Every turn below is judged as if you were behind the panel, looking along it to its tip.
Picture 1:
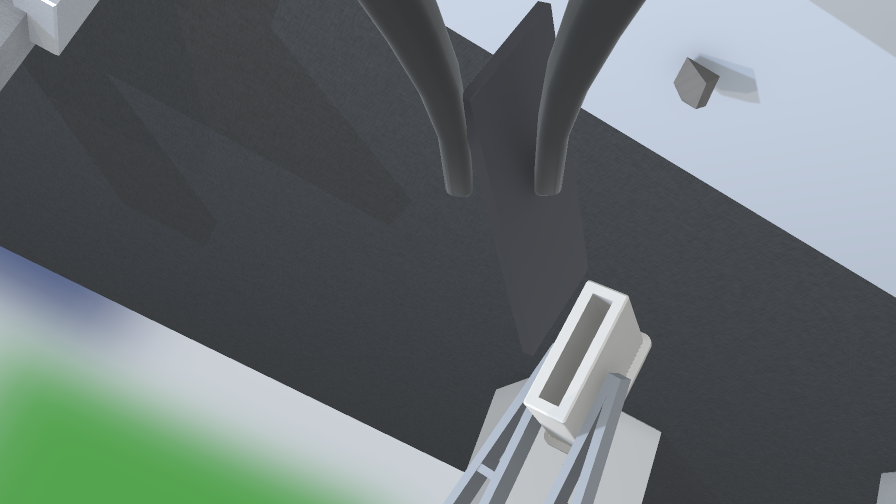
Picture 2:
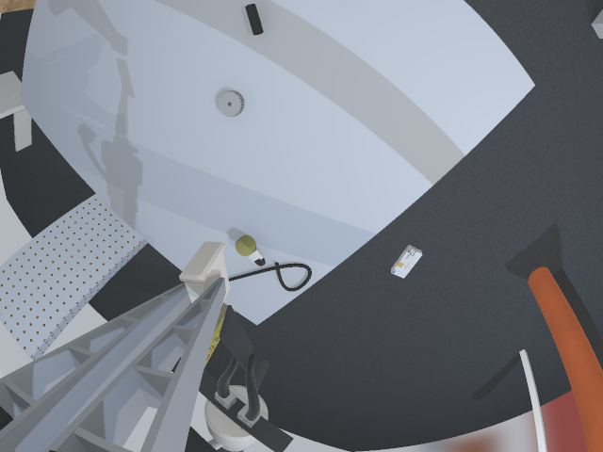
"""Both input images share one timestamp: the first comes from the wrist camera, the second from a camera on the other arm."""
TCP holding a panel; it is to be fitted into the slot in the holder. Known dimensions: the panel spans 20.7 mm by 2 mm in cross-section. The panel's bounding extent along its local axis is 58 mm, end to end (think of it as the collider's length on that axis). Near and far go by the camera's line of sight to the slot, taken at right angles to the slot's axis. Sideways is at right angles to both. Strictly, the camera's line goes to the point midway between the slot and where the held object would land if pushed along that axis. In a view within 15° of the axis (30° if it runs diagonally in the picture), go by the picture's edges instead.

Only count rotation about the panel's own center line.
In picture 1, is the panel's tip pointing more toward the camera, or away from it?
Away
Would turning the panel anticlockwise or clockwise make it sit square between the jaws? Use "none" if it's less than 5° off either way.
Anticlockwise
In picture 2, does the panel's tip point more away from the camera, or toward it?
Toward
